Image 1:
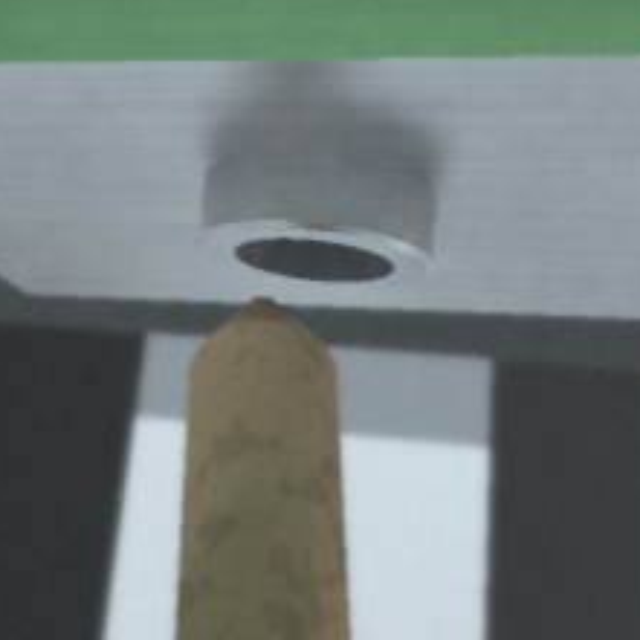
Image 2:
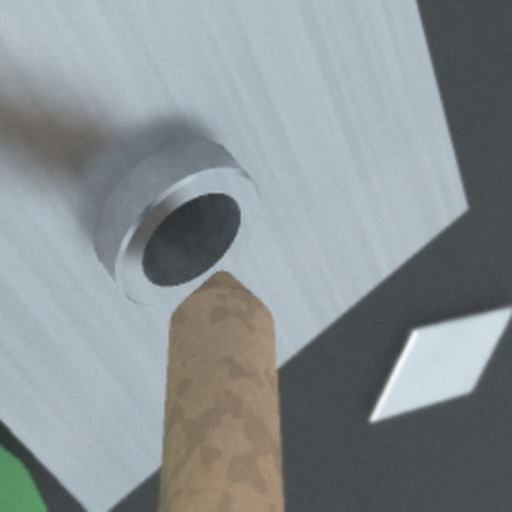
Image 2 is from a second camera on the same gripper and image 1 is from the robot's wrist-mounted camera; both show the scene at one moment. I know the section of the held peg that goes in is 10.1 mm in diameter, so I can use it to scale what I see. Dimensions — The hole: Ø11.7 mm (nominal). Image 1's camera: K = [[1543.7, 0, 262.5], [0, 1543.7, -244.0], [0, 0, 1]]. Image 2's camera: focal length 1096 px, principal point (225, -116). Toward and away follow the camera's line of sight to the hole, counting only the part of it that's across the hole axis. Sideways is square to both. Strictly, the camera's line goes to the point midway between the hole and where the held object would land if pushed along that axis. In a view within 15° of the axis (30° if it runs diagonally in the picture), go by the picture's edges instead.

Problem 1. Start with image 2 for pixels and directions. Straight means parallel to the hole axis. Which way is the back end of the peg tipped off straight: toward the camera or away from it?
The back end is tipped toward the camera.

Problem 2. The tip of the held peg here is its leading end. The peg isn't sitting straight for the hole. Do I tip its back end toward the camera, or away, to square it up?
Away

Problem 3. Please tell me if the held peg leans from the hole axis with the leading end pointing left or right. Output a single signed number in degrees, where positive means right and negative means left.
27.2

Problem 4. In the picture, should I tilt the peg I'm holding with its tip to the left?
Yes

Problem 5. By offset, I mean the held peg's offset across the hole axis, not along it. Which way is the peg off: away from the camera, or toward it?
away

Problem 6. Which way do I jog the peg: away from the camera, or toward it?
toward

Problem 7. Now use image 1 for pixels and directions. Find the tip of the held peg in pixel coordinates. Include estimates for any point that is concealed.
(262, 308)

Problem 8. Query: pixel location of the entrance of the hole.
(313, 261)

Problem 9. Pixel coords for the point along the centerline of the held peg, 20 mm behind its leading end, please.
(262, 561)

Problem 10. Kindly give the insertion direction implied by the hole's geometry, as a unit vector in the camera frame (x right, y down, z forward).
[0.11, -0.84, 0.53]

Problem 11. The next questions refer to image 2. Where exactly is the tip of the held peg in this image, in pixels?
(222, 279)

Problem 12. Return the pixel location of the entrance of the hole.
(192, 240)

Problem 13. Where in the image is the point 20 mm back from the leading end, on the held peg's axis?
(221, 459)

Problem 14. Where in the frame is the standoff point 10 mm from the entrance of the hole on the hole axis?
(247, 310)

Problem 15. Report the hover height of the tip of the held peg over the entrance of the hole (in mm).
3 mm

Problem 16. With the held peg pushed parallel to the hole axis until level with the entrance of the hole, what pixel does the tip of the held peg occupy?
(204, 256)

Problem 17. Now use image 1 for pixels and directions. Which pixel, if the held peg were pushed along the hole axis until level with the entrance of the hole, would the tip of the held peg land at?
(267, 260)
